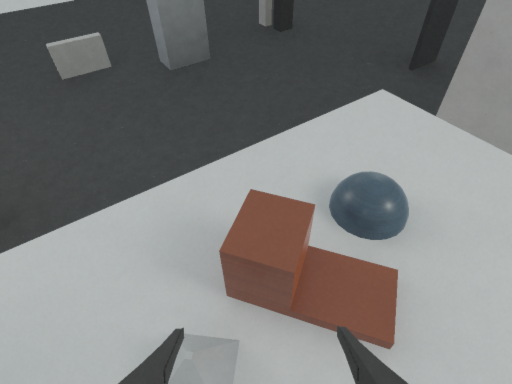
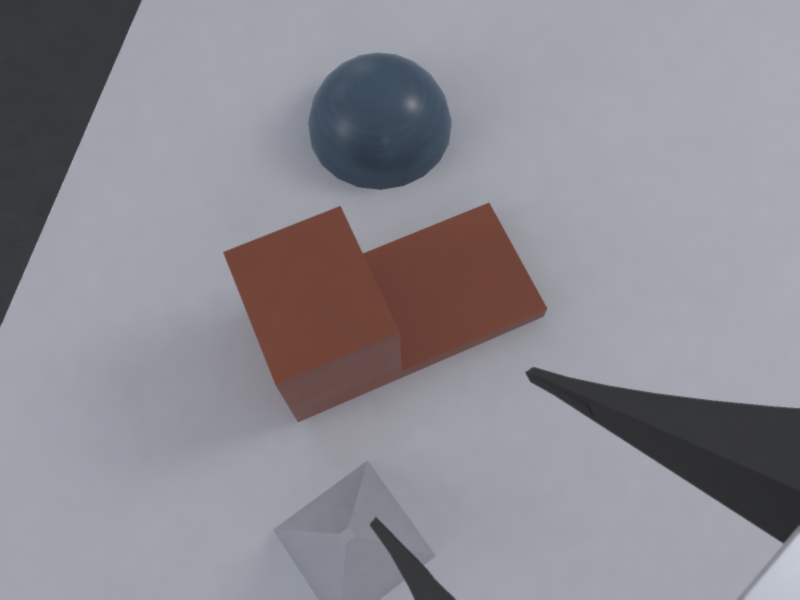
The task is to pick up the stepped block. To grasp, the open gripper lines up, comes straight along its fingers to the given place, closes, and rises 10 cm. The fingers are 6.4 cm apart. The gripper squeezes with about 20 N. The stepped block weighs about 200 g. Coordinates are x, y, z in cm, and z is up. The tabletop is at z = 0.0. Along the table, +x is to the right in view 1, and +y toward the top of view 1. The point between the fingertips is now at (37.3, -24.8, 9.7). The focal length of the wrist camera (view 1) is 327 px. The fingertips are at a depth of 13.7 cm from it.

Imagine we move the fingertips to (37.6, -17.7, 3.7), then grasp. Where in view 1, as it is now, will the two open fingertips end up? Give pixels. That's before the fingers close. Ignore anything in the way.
(219, 263) and (310, 262)

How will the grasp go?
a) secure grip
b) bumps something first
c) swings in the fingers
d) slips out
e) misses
a
